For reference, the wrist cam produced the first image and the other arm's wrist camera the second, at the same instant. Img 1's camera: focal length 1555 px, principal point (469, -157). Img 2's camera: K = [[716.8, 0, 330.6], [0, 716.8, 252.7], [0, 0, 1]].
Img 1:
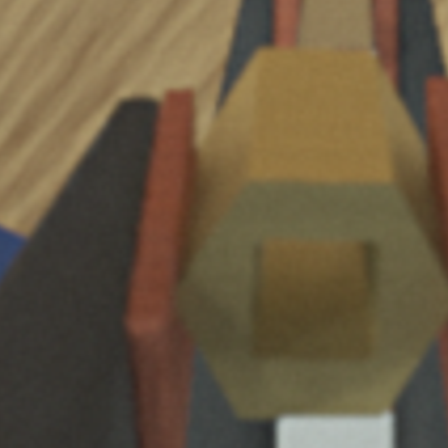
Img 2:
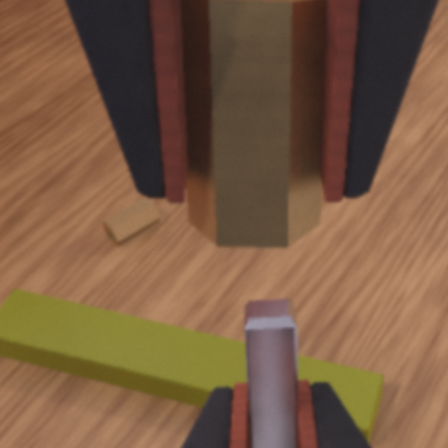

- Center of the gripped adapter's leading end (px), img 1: (312, 140)
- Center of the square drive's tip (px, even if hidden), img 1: (335, 92)
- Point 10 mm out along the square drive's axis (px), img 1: (333, 135)
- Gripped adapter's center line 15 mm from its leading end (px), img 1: (314, 223)
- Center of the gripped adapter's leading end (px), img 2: (254, 225)
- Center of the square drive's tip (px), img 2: (269, 308)
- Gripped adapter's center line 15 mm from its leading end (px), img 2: (254, 97)
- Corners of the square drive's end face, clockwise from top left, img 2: (248, 299), (289, 297), (292, 318), (248, 320)
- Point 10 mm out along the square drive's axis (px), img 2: (267, 234)
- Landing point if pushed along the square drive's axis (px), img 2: (258, 308)
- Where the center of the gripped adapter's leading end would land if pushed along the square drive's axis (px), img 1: (316, 92)
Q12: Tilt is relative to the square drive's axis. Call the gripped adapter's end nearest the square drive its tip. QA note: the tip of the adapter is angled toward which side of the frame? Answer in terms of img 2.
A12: Left
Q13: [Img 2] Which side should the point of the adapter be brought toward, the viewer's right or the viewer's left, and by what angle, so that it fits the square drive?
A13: The viewer's right, 2°
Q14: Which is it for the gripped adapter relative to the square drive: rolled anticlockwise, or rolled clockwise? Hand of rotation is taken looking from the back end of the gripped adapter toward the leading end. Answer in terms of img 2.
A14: Clockwise
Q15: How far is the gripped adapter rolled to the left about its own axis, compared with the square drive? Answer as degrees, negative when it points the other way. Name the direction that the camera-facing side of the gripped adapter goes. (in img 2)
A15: 3
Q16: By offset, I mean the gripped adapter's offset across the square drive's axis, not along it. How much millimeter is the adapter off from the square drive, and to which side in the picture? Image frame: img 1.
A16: 1.4 mm to the left
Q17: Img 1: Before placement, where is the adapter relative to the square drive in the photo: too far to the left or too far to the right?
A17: It's too far to the left.
